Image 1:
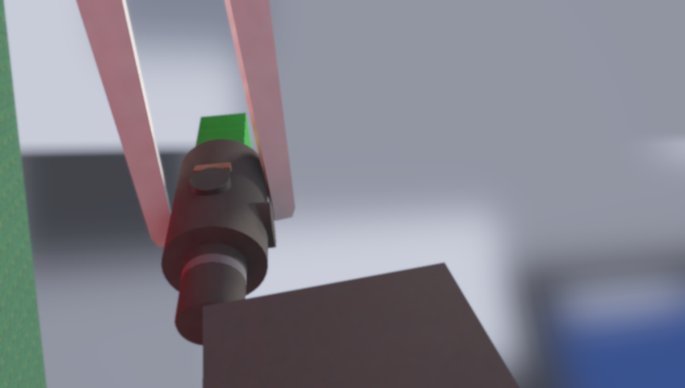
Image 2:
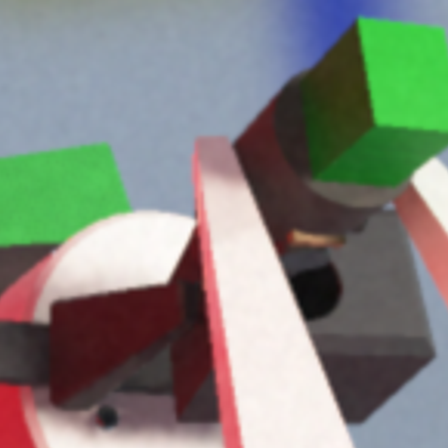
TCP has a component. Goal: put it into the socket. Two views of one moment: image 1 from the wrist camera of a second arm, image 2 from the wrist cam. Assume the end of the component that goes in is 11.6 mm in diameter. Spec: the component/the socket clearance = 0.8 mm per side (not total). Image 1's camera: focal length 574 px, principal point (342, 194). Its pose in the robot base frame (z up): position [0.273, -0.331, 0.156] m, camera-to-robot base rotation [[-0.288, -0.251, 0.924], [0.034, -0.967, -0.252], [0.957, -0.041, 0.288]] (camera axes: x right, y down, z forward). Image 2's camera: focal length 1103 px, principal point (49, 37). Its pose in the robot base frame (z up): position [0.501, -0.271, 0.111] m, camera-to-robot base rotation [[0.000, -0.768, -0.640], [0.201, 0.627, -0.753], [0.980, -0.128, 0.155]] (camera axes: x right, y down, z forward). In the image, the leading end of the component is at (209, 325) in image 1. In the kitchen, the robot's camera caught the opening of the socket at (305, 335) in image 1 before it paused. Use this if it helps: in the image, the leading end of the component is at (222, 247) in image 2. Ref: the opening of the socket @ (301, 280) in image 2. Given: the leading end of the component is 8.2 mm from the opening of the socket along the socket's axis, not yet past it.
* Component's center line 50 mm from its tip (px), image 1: (225, 160)
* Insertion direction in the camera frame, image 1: [0.20, 0.49, -0.85]
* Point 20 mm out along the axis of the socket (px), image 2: (341, 225)
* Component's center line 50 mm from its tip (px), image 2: (369, 112)
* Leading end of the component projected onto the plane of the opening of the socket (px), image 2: (210, 269)
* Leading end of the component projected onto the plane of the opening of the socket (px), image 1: (210, 361)

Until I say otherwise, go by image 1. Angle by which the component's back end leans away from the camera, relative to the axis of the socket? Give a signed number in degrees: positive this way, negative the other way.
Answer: -7

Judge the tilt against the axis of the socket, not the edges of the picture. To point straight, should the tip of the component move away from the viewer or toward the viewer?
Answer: toward

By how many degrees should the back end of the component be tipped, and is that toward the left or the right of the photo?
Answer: 5°, toward the left.

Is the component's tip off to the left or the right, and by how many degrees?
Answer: The left, 5°

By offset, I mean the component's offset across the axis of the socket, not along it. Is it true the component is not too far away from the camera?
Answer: No

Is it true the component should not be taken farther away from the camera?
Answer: Yes

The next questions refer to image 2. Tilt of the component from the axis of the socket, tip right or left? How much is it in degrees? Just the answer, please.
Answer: Left, 6°
